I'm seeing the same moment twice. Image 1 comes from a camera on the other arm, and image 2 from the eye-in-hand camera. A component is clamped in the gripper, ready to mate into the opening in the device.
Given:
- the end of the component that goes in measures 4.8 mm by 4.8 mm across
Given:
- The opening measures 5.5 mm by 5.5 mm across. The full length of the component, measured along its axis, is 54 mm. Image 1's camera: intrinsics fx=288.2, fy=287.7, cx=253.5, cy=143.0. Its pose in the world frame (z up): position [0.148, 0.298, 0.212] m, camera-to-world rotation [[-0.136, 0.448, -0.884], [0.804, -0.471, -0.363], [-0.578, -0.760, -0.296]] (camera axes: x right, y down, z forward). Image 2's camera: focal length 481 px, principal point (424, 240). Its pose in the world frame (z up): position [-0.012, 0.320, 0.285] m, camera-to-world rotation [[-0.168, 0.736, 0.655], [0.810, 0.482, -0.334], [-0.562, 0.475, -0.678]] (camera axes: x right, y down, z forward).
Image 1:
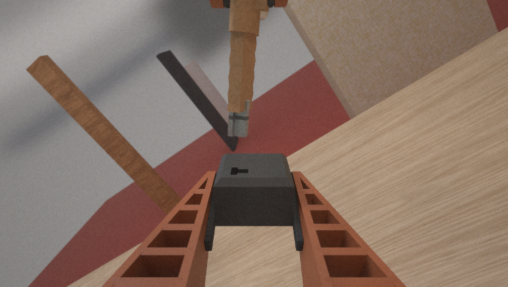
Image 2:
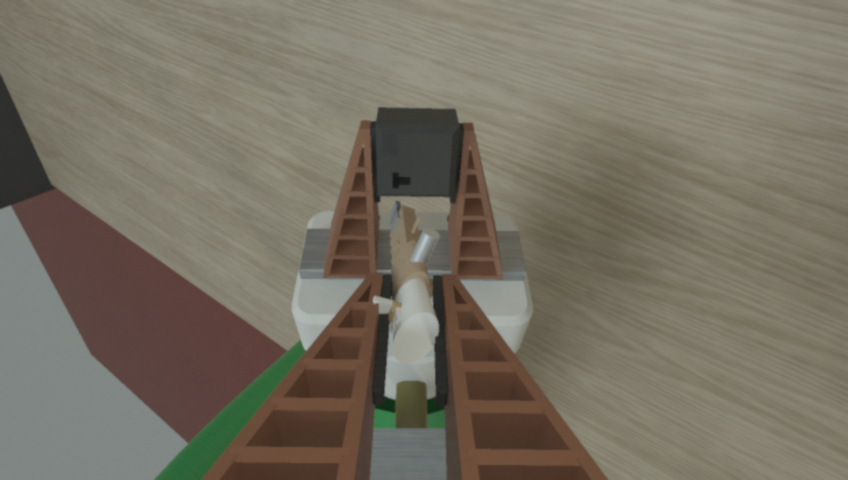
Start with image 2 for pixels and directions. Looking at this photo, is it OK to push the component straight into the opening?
No. Swing the component's back end 3.9° to the left and 4.1° away from the viewer, pivoting on its tip. Turn it 20.3° anticlockwise, as seen from its back end. Move the component 2.5 mm toward the viewer. Then slide it straight in.
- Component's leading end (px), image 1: (238, 135)
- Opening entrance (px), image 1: (239, 171)
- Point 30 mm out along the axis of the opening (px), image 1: (237, 74)
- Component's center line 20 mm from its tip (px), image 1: (242, 65)
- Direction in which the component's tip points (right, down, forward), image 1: [-0.07, 0.96, 0.27]
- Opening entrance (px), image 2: (401, 180)
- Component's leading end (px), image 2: (400, 209)
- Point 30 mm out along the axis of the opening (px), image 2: (399, 236)
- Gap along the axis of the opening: 12.7 mm
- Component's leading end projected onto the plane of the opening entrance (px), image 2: (401, 188)
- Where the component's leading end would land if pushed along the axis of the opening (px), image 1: (239, 174)

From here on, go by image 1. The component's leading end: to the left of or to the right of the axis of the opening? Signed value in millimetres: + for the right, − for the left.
-0.1
